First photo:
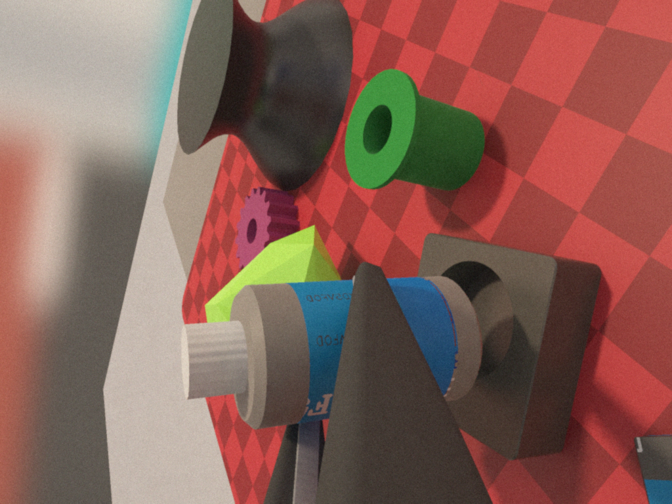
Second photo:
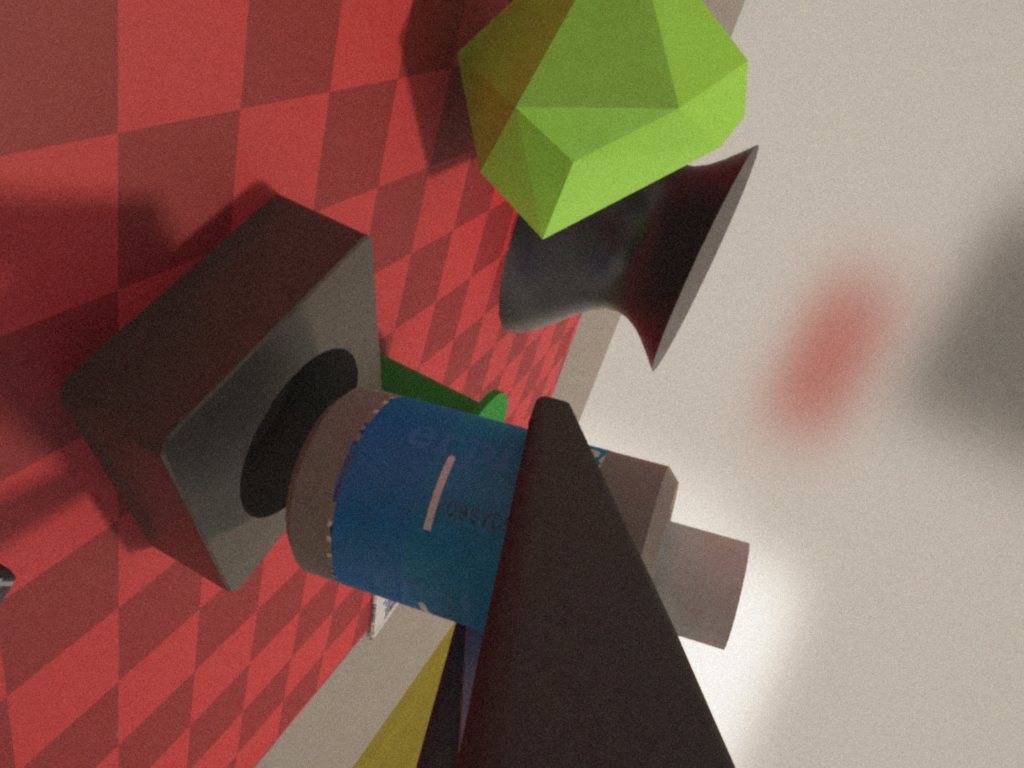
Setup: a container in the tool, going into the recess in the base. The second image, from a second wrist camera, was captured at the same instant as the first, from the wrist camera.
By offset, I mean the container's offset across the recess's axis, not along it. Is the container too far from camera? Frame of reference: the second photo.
No

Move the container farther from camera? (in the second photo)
Yes

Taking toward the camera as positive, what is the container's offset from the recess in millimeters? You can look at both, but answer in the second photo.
5 mm

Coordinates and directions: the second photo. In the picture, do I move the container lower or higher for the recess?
Move it higher in the picture.

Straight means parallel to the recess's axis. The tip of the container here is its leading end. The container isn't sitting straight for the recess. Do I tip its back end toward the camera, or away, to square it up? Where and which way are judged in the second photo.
Away

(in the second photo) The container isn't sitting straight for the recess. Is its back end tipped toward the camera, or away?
Toward

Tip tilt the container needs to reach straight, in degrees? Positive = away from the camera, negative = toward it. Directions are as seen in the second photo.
-4.7°

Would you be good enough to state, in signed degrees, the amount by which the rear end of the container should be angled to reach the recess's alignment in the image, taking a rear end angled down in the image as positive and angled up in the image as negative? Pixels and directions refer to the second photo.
+10.8°

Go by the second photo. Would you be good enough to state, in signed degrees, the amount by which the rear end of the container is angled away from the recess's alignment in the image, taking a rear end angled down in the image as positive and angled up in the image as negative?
-10.8°

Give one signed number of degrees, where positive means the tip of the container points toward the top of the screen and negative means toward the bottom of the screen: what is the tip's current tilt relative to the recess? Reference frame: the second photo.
-10.8
